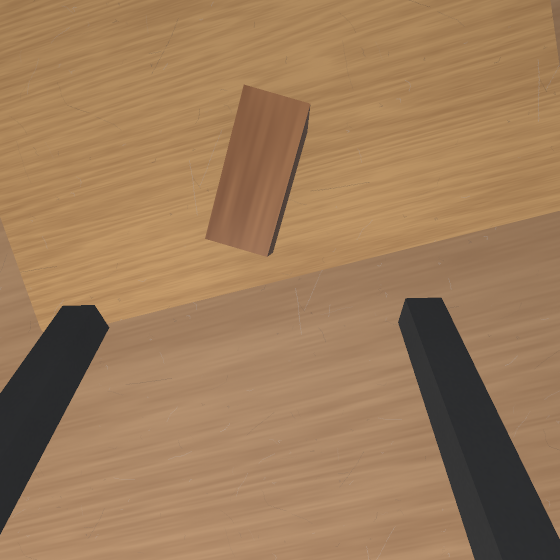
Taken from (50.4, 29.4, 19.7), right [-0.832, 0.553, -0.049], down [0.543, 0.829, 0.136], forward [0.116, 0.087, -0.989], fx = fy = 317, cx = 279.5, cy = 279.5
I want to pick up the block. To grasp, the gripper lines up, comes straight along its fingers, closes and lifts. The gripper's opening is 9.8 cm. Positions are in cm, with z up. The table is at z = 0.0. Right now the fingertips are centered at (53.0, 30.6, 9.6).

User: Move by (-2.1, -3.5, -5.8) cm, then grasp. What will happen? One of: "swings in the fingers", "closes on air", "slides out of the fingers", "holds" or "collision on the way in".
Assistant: holds

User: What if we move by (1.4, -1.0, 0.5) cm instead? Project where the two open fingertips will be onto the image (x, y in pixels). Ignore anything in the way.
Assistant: (43, 315) and (349, 309)

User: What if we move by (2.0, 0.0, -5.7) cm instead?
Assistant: (139, 308) and (328, 304)
